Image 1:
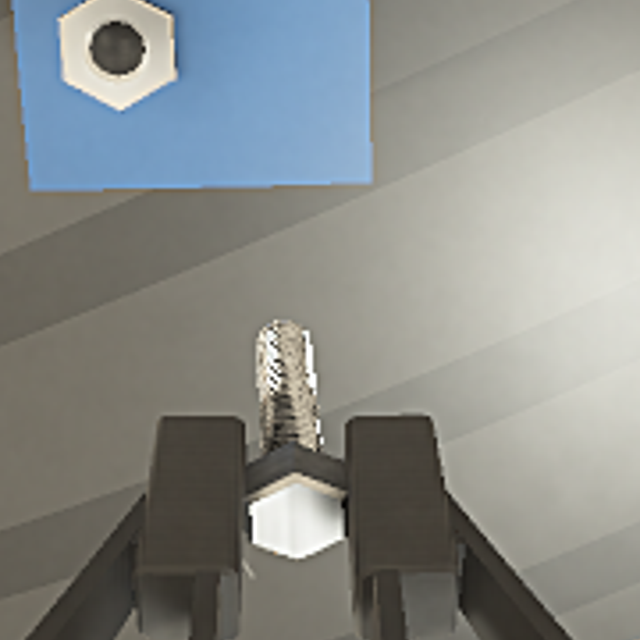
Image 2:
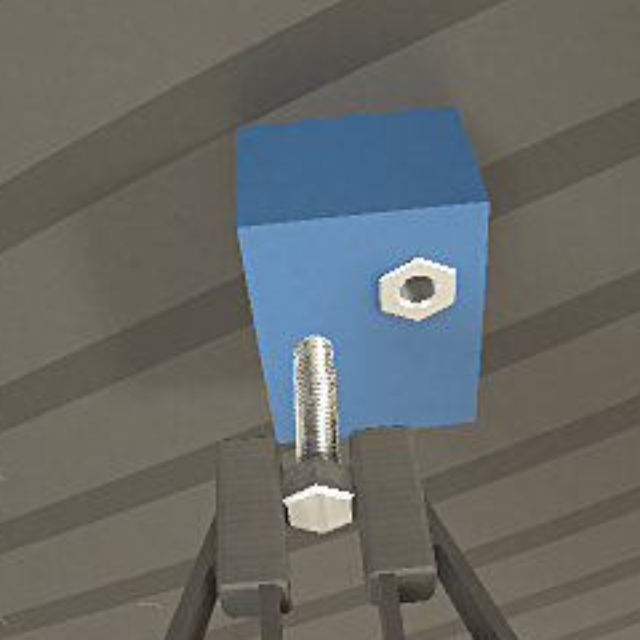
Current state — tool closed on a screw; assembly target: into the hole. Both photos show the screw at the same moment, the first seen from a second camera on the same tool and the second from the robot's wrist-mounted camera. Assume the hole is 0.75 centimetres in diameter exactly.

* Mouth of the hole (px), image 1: (116, 50)
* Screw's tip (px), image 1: (283, 341)
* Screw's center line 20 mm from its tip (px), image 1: (291, 450)
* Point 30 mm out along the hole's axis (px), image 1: (81, 129)
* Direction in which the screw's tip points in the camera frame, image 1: [-0.04, -0.29, 0.96]
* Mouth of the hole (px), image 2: (418, 292)
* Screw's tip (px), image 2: (313, 348)
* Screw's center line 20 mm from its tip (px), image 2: (317, 449)
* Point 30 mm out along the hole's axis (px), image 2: (443, 409)
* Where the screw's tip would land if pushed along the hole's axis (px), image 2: (300, 208)
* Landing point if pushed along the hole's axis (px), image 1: (283, 216)
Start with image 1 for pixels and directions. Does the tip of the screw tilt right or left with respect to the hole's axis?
Left
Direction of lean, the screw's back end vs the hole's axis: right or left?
Right
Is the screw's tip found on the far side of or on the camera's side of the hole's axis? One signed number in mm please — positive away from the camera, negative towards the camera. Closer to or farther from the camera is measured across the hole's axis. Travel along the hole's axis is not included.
19.1
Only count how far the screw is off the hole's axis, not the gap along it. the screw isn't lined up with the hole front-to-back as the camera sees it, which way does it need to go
forward, toward the camera
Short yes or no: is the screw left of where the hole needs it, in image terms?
No
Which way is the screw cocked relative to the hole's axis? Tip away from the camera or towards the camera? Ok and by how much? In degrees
Towards, 2.4°
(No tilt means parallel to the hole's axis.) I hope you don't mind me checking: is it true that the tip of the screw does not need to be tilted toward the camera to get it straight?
Yes
